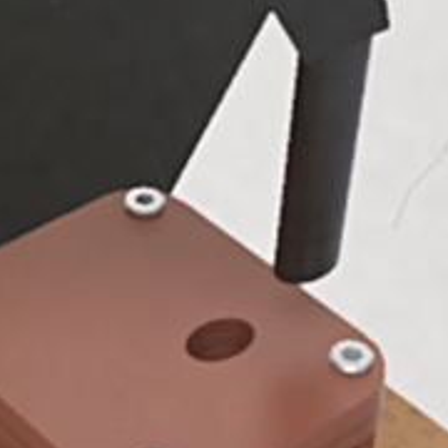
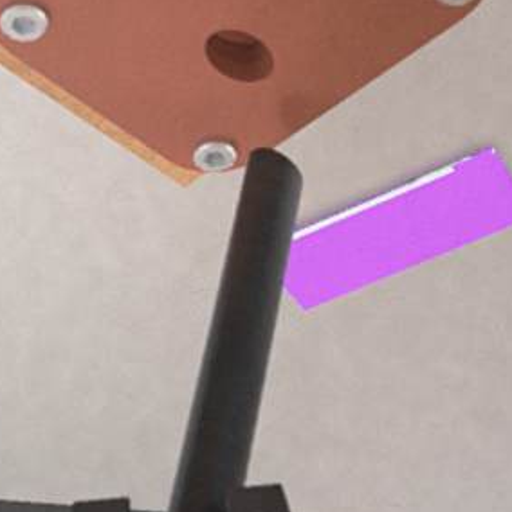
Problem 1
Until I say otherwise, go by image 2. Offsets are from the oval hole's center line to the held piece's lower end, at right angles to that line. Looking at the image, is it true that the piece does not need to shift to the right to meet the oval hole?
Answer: Yes
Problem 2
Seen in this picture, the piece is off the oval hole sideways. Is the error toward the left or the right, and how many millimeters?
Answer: Toward the right, 3 mm
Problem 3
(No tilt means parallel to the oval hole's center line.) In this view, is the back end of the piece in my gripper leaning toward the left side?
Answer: Yes
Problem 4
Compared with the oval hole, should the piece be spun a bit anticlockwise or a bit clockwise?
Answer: anticlockwise
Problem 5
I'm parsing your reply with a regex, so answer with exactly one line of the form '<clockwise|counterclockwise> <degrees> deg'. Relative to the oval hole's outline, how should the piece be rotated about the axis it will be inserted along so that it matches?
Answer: counterclockwise 11 deg
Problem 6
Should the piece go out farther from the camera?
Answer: No
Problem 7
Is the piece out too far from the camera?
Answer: Yes
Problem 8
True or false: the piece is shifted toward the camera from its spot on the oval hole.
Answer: False
